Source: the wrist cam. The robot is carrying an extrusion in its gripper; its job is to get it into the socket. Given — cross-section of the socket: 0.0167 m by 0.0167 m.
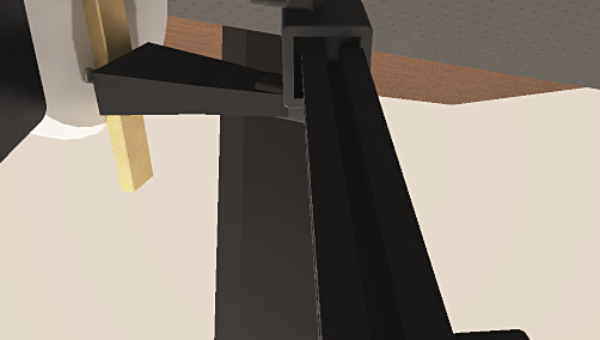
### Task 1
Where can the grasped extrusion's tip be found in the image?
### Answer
(332, 77)

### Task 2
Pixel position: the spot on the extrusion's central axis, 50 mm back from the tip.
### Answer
(352, 191)

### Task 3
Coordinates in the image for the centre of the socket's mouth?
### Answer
(327, 68)

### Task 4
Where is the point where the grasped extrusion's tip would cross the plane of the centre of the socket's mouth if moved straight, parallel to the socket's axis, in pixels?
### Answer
(331, 73)

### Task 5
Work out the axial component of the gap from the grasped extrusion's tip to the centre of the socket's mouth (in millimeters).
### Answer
2.5 mm

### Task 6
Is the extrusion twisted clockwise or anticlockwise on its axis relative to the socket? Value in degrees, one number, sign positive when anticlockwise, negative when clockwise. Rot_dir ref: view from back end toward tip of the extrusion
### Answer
1

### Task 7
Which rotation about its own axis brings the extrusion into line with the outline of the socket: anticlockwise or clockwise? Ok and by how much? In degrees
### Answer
clockwise, 1 degree

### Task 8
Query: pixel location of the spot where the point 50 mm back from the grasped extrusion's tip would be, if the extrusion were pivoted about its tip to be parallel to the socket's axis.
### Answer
(352, 191)

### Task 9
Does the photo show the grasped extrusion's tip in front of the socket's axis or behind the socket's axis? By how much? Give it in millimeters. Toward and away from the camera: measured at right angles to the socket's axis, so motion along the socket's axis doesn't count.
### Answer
behind, 1.5 mm

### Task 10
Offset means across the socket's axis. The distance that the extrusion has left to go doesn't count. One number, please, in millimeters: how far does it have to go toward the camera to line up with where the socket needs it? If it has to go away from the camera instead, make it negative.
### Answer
+1.5 mm

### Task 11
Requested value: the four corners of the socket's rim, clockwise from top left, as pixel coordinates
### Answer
(293, 36), (361, 36), (358, 98), (294, 99)

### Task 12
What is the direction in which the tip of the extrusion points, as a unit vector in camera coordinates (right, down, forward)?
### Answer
[-0.07, -0.53, 0.85]

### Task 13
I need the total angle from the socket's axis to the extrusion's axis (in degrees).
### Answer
0 degrees
